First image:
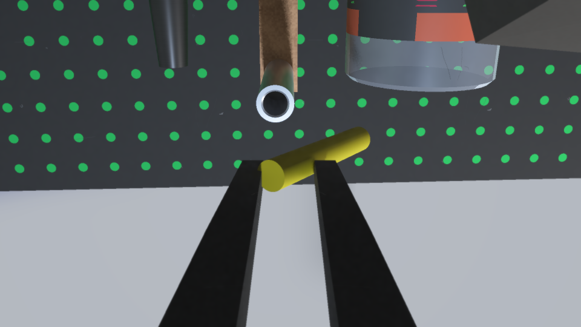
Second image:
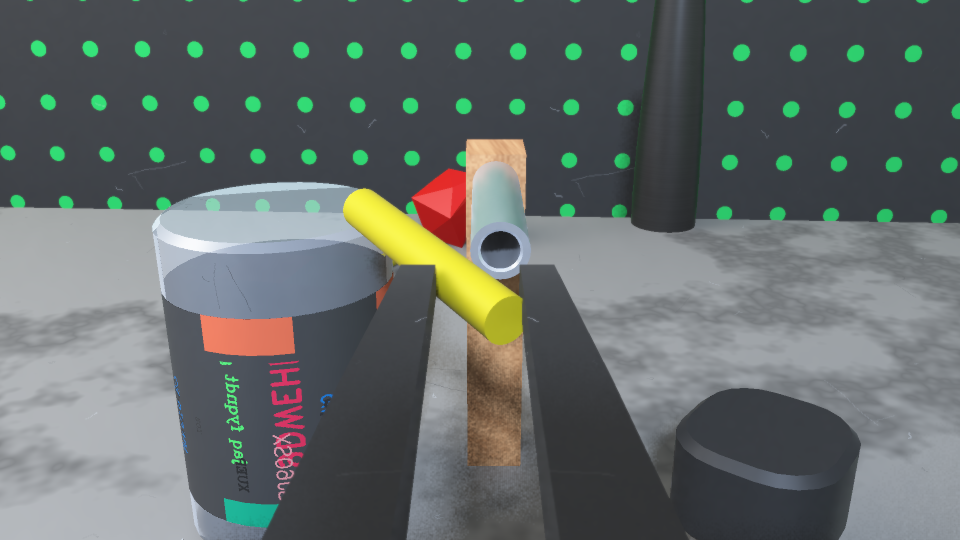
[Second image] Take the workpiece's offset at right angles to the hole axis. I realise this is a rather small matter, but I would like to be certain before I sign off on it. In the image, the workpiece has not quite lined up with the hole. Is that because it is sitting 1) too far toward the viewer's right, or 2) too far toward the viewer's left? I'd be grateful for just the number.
2

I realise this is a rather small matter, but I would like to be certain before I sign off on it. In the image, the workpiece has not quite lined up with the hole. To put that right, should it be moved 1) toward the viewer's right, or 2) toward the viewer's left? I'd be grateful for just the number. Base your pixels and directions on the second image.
1

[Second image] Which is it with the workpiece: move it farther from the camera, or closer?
Move it farther from the camera, 6 mm.

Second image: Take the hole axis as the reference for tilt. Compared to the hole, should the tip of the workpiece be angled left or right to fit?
Right.

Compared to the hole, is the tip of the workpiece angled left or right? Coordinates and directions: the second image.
Left.

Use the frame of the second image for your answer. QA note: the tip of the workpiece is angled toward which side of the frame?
Left
